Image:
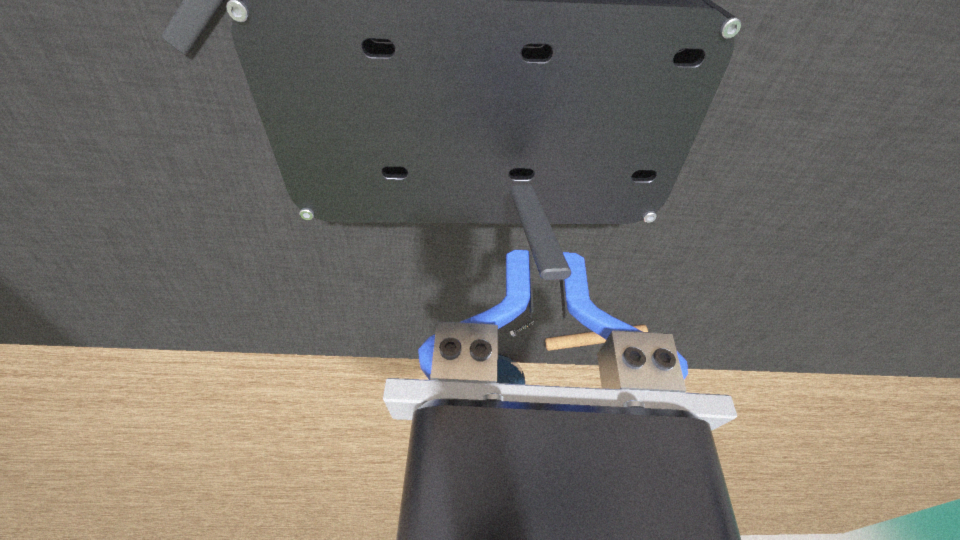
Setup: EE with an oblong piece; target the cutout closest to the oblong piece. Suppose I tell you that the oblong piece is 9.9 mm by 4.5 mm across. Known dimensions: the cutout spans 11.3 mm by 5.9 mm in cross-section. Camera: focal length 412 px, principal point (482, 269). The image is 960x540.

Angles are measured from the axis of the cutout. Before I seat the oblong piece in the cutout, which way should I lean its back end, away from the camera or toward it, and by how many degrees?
Away from the camera, by 7 degrees.

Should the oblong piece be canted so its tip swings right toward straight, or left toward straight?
Right

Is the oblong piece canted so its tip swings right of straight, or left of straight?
Left

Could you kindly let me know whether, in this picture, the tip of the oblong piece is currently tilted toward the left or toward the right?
The tip is tilted toward the left.

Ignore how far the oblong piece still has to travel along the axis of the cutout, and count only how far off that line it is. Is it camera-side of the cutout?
Yes.

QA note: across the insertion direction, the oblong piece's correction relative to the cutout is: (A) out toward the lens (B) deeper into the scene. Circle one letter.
B

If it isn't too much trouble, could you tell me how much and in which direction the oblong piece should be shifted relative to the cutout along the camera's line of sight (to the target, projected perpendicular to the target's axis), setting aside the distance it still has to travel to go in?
2 mm away from the camera

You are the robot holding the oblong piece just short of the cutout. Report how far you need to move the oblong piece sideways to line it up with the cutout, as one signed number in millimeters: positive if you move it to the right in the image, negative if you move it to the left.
+1 mm
